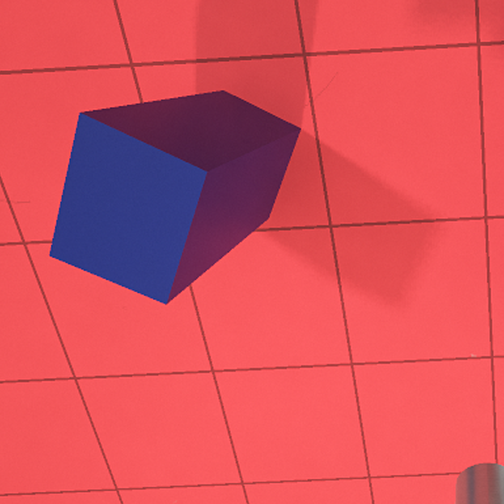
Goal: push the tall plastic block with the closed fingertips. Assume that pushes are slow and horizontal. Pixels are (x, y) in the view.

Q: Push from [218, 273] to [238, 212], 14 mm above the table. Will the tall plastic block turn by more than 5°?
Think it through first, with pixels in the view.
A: In the view, it goes mostly up.
The center of mass is at [199, 179]. Projected to the push's height, it's at [230, 165].
The push's line passes right of the center of mass.
Pushing up, right of the center of mass, turns it counterclockwise.
Answer: Yes
